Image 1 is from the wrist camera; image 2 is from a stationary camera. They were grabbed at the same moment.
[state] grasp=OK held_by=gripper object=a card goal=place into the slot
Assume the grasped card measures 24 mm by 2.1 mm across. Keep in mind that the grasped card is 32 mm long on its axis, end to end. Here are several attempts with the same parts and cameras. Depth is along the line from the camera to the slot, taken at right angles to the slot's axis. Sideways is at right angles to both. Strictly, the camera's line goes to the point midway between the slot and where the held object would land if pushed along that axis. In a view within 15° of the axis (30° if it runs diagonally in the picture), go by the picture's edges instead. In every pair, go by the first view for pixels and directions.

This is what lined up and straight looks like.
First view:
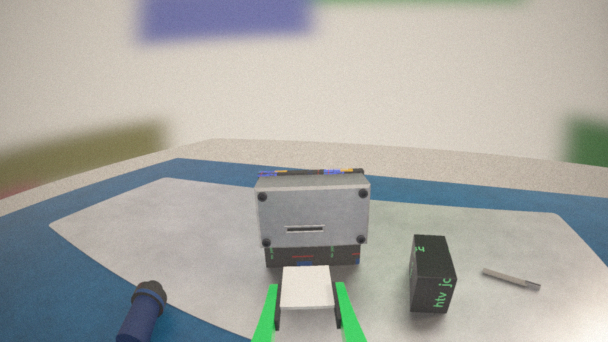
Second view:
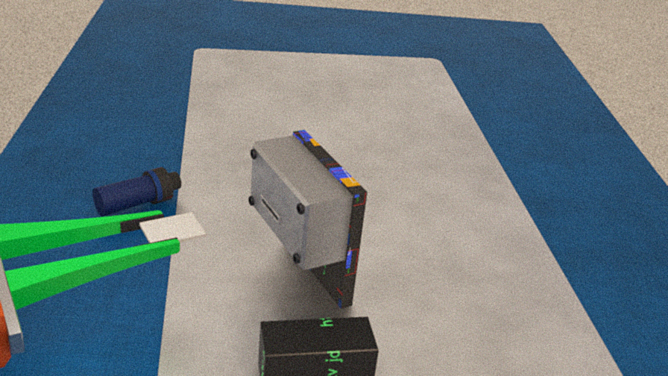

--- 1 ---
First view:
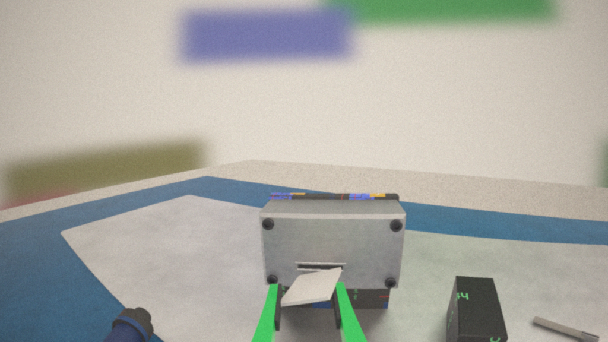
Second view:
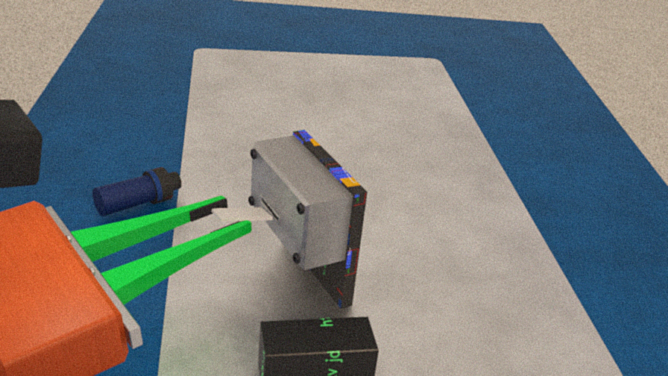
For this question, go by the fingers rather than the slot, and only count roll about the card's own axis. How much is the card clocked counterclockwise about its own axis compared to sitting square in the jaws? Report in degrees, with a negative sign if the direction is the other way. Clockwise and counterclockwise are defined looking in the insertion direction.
16
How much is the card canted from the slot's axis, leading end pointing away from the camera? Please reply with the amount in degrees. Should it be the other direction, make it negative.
5
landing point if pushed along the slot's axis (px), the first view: [320, 271]
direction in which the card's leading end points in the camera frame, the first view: [0.29, -0.07, 0.96]

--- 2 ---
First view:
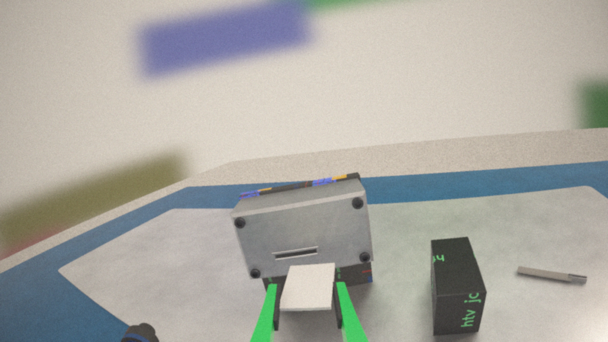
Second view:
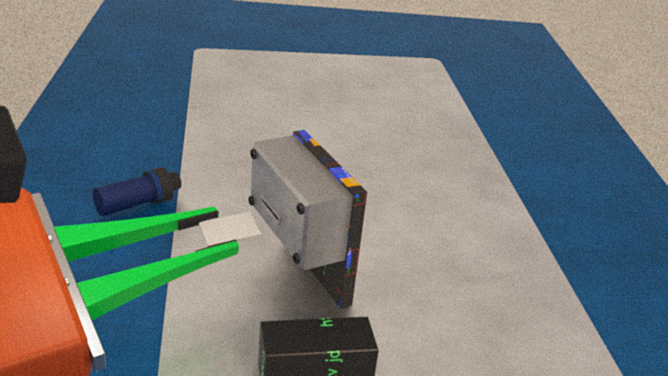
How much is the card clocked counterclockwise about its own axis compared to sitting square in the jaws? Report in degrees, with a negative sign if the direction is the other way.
9
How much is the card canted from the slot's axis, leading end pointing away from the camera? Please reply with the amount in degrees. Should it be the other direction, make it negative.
-7
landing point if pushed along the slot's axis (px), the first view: [312, 253]
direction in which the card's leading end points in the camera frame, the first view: [0.14, -0.33, 0.93]

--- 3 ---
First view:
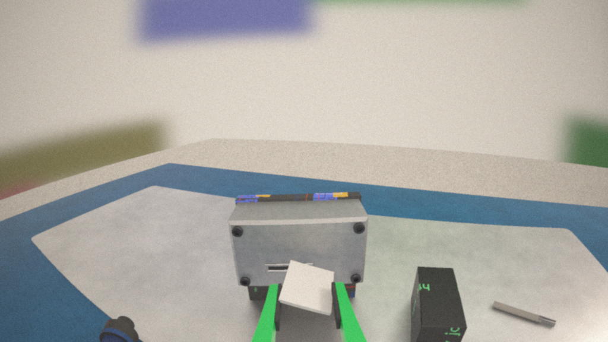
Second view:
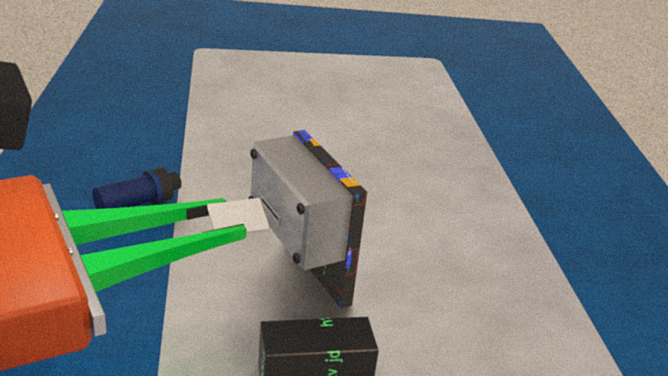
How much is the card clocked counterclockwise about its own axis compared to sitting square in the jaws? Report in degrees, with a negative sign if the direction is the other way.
-17
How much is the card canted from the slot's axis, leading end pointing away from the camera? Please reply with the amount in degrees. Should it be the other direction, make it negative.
-1
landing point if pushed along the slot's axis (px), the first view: [311, 258]
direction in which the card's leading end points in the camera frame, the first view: [0.13, -0.27, 0.95]

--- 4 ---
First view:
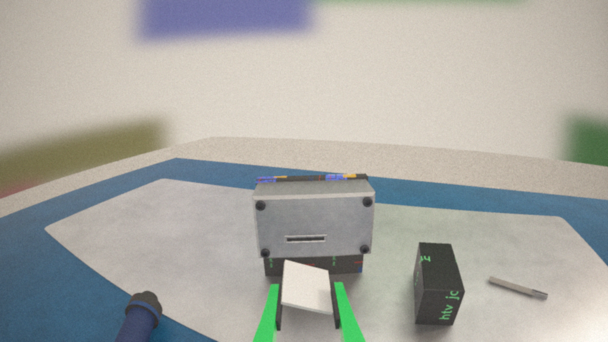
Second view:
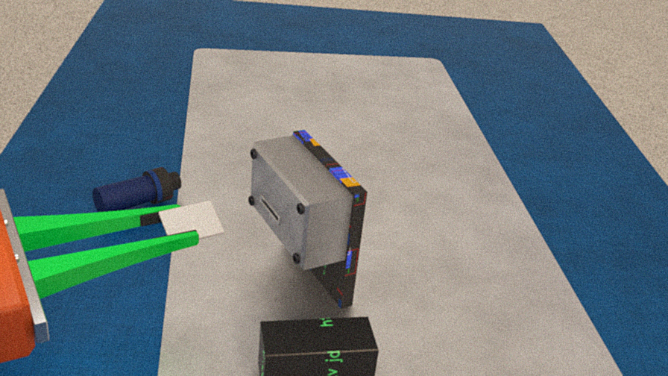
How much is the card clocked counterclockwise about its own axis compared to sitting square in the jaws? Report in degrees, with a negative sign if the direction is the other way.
-20
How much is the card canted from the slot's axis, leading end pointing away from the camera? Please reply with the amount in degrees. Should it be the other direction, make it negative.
-2
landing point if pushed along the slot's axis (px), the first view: [305, 236]
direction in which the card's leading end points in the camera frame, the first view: [-0.01, -0.30, 0.95]

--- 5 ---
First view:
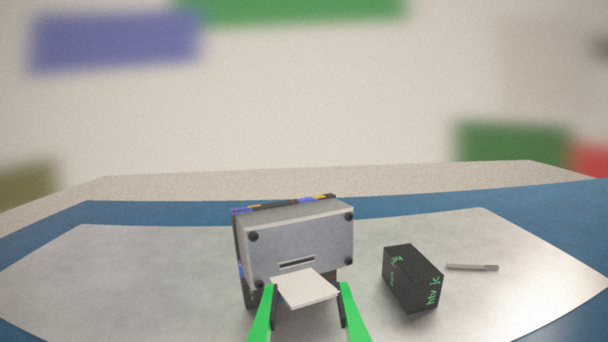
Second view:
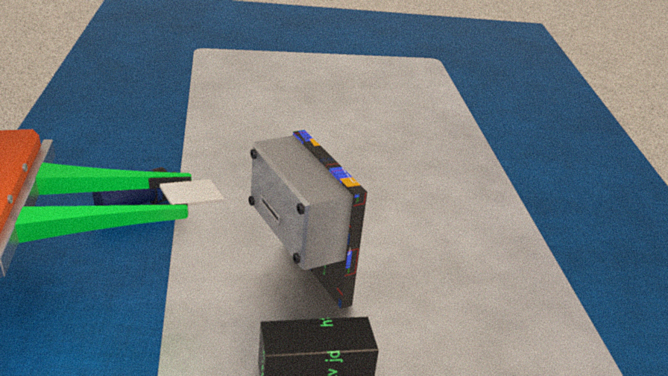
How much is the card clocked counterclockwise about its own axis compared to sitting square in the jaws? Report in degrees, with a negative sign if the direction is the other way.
3
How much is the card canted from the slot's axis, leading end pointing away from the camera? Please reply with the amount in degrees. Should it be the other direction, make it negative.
5
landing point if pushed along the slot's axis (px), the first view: [274, 253]
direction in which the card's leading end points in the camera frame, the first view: [-0.39, -0.05, 0.92]
